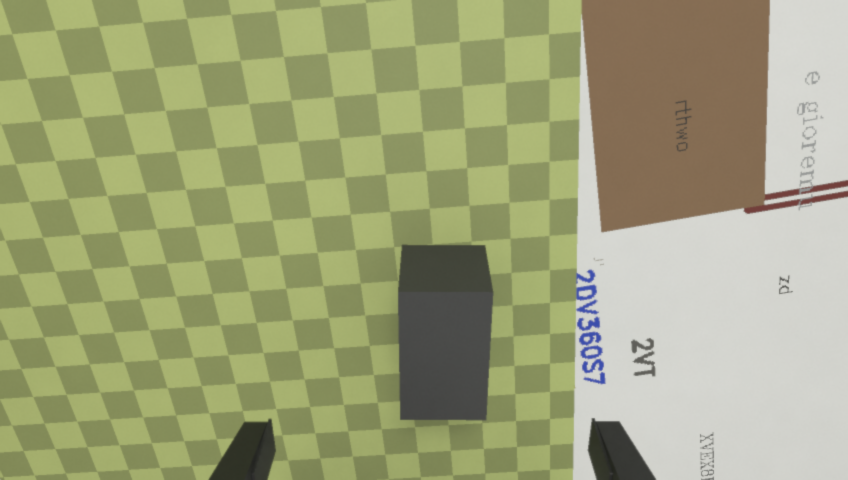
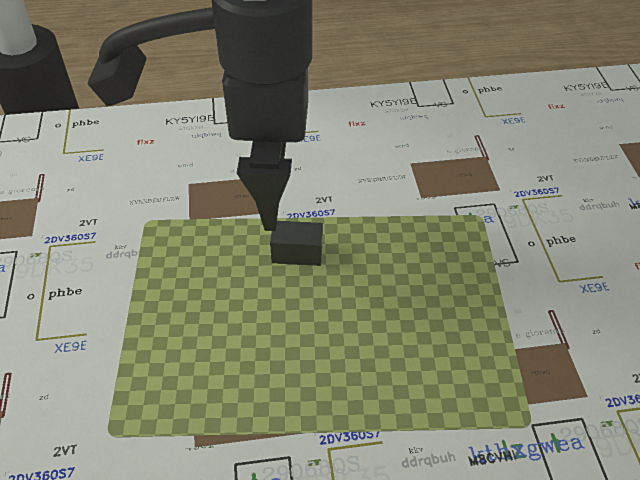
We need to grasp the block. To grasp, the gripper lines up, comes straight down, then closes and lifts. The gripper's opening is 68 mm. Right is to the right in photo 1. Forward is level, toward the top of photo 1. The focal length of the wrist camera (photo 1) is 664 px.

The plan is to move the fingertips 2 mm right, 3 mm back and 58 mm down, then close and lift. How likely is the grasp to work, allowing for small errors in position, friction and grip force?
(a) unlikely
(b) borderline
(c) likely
c

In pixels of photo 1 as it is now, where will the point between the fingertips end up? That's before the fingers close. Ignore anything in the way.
(439, 304)

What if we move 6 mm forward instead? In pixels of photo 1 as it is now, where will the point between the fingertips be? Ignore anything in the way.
(431, 413)

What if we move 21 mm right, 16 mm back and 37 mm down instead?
(507, 385)

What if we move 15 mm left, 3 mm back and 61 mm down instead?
(381, 300)

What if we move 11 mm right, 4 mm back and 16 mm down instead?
(477, 398)
